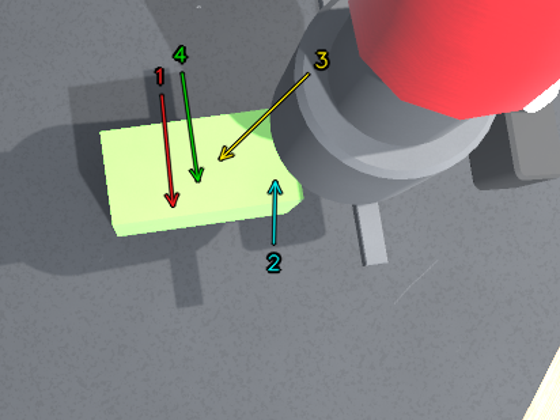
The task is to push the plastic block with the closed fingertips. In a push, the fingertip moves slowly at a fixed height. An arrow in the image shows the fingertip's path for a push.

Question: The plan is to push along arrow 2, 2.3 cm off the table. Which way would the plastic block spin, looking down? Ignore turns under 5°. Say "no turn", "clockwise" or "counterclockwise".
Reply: counterclockwise
